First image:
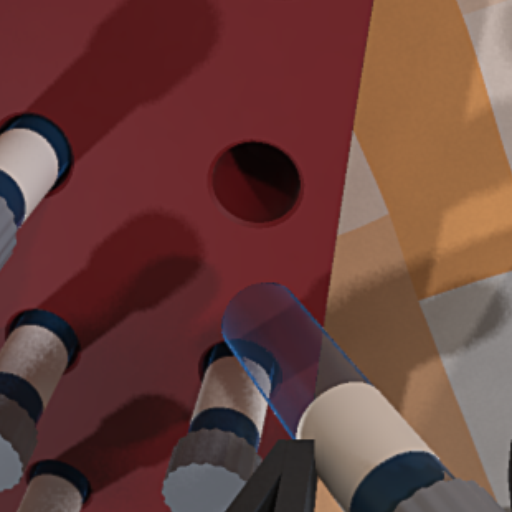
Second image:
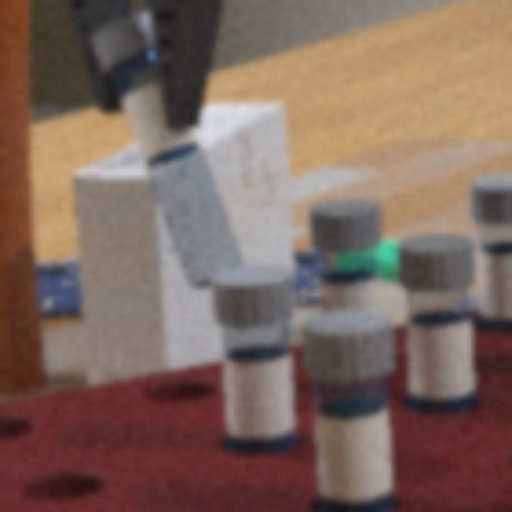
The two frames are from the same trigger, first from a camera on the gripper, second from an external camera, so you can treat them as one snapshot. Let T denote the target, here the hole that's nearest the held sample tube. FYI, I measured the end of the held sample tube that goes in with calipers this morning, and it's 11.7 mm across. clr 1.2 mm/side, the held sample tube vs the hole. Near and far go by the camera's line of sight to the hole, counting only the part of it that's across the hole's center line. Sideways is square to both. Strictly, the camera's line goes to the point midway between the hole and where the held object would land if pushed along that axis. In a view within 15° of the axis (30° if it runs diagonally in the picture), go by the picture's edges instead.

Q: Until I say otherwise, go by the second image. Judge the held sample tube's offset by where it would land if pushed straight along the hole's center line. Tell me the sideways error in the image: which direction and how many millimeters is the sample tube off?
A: Right, 8.4 mm
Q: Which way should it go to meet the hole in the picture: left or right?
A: Left
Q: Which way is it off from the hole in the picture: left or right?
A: Right
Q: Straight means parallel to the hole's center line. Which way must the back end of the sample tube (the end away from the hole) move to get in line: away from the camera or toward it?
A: Toward it
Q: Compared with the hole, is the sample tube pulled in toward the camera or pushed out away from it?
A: Pushed out
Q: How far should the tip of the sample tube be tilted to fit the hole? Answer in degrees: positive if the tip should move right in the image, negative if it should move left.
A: -15.8°
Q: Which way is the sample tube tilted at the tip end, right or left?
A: Right
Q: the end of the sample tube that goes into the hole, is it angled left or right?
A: right
